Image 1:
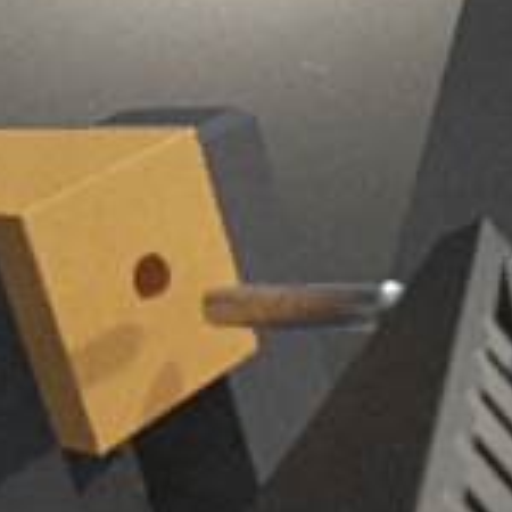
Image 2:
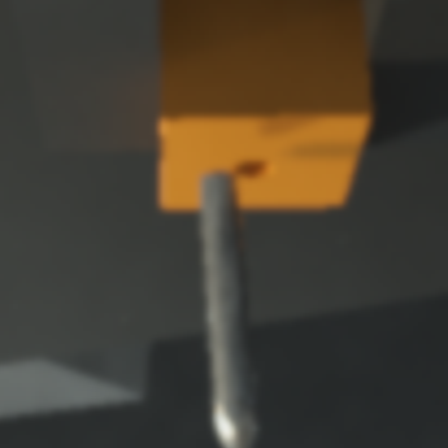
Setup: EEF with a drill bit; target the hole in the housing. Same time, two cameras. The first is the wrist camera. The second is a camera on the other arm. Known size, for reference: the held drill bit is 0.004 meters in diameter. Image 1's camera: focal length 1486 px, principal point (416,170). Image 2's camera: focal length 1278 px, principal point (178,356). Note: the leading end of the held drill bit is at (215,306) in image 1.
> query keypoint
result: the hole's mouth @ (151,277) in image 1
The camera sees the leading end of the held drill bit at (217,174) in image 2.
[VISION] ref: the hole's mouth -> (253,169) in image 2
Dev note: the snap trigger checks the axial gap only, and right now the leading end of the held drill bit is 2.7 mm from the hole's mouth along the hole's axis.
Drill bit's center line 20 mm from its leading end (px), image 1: (358,307)
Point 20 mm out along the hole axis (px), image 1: (305,291)
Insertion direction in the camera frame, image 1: [-0.76, -0.01, 0.65]
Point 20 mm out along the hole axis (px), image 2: (260,344)
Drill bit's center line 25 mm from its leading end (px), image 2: (236,409)
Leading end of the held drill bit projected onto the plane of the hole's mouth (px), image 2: (216,151)
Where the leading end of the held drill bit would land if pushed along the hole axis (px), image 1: (197,304)
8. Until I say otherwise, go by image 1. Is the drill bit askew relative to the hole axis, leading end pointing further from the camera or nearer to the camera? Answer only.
Further
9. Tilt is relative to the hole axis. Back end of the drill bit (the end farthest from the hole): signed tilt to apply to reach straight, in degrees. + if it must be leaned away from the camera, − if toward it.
5°
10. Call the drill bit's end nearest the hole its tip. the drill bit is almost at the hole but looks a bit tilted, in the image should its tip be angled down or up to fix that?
its tip should be angled up.
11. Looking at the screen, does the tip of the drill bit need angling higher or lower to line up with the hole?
Higher
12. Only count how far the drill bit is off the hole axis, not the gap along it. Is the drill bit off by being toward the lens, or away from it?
Away from the lens, 6.0 mm.
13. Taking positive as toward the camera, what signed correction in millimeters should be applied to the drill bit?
+6.0 mm
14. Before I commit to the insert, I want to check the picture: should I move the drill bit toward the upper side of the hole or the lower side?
Move it toward the upper side in the picture.
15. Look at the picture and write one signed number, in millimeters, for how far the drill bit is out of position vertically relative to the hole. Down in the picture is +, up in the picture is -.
+2.1 mm
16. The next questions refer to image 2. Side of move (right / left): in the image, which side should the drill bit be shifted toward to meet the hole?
Right
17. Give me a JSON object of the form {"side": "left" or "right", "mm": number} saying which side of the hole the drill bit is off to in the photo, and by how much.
{"side": "left", "mm": 3.8}
